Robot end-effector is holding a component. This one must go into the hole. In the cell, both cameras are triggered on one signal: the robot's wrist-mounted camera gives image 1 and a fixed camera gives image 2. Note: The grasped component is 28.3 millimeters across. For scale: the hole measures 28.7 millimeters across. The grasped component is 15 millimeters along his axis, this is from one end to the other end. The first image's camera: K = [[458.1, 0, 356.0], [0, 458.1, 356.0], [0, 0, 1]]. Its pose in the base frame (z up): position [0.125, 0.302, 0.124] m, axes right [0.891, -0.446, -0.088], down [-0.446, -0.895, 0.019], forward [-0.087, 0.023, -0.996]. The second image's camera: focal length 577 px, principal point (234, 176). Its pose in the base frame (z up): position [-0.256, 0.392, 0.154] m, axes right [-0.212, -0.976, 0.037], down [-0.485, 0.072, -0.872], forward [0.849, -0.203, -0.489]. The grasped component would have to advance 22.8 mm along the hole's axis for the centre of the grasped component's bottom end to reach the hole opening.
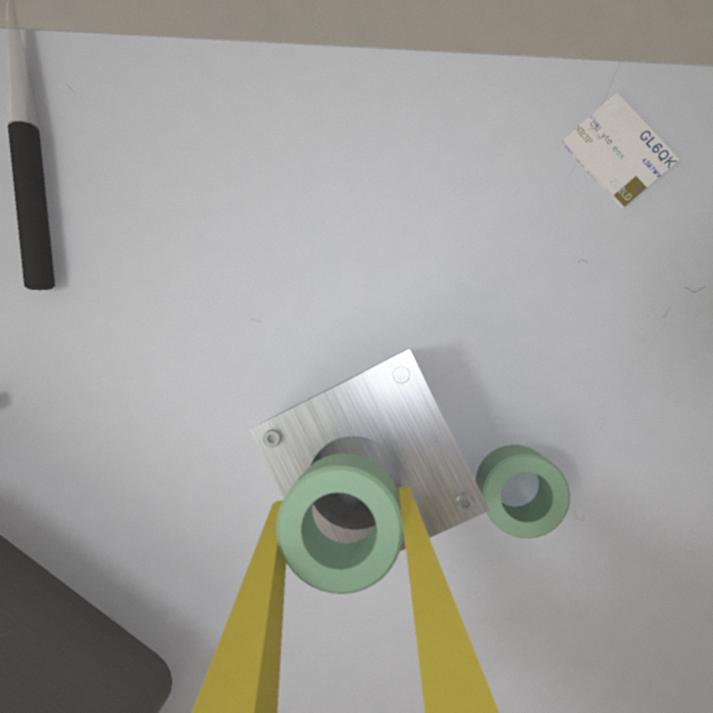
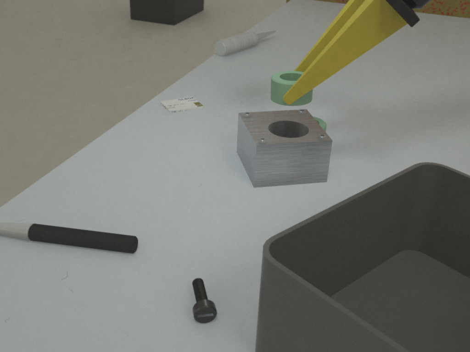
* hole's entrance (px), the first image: (353, 482)
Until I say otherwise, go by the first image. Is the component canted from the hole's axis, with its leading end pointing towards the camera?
no
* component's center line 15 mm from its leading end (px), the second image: (292, 77)
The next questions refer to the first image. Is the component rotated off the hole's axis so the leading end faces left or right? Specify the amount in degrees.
0°
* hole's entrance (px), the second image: (288, 129)
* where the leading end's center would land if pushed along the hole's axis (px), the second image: (288, 129)
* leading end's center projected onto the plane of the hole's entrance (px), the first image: (353, 483)
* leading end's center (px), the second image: (291, 98)
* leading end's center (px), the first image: (345, 509)
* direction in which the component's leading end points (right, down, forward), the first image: [0.07, 0.03, 1.00]
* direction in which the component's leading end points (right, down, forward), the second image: [0.00, 0.89, 0.46]
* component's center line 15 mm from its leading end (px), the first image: (339, 530)
